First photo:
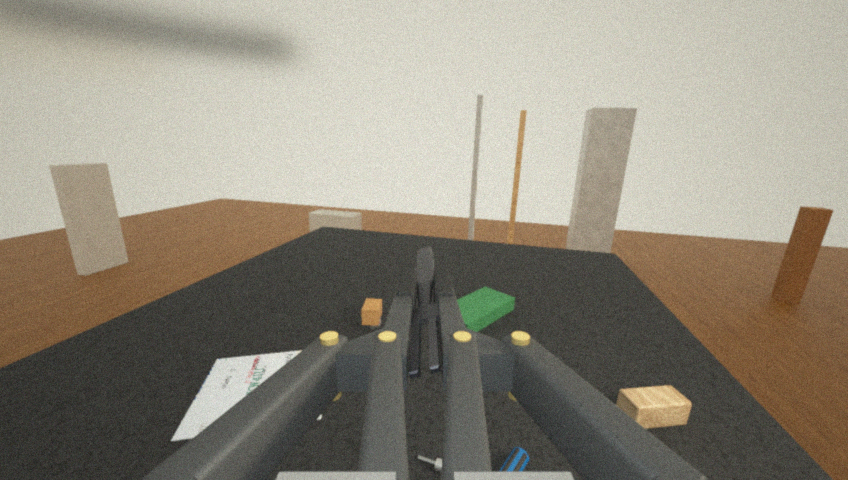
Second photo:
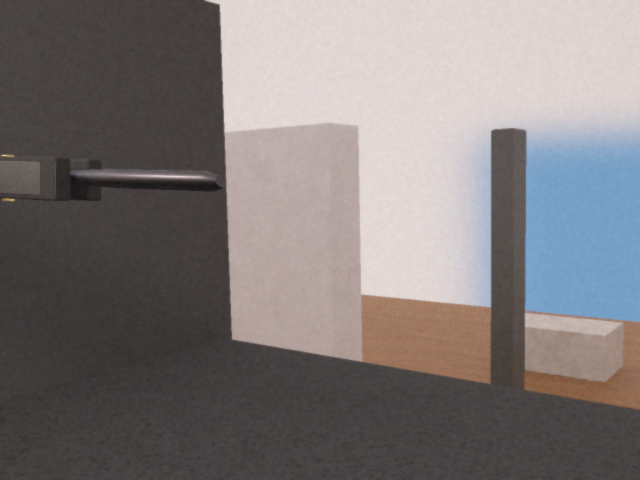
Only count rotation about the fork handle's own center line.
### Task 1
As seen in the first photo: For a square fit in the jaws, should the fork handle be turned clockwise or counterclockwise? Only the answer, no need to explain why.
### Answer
Clockwise
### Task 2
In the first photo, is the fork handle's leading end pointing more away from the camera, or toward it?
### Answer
Away
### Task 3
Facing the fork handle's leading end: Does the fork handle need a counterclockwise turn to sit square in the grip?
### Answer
Yes
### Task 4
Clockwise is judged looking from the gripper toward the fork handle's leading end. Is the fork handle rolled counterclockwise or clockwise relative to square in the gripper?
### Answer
Counterclockwise
